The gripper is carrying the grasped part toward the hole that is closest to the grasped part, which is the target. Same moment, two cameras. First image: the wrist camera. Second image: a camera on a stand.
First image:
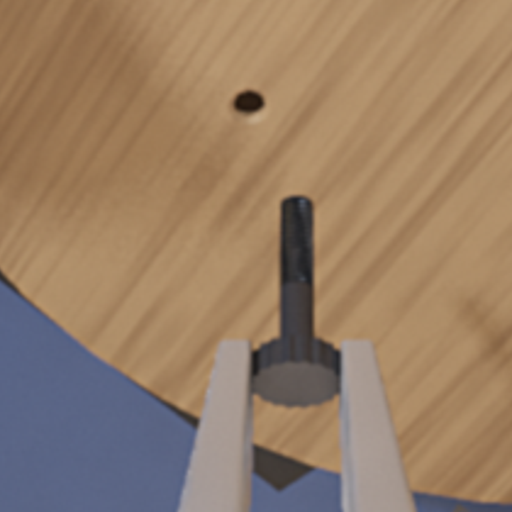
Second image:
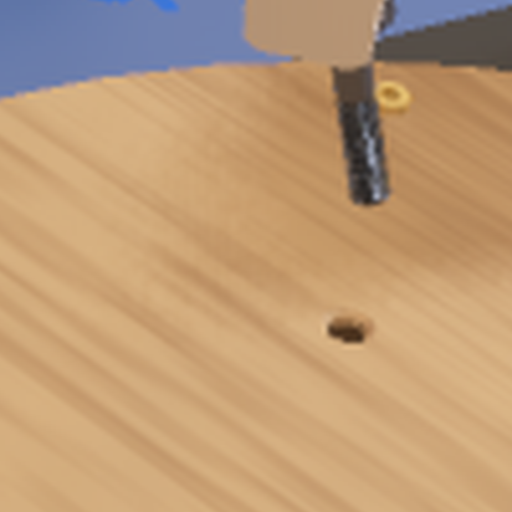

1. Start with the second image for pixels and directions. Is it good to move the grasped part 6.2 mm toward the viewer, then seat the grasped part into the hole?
No. That move goes the wrong way. Swing the grasped part's back end 16° to the right, pivoting on its leading end. Move the grasped part 6.2 mm away from the viewer. Then guide it straight in.
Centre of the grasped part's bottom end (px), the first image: (296, 204)
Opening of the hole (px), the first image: (249, 106)
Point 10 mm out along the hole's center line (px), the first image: (246, 151)
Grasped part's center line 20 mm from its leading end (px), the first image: (296, 360)
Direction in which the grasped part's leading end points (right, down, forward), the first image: [0.00, -0.69, 0.73]
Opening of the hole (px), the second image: (348, 325)
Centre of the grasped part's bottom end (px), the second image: (370, 195)
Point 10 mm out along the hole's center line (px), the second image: (362, 246)
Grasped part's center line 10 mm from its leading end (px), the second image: (357, 107)
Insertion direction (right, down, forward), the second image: [-0.09, 0.79, 0.61]
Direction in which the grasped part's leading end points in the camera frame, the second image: [0.18, 0.82, 0.55]
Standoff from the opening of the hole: 20.6 mm
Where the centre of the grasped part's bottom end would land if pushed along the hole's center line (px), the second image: (339, 363)
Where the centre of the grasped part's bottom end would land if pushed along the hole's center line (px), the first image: (296, 105)
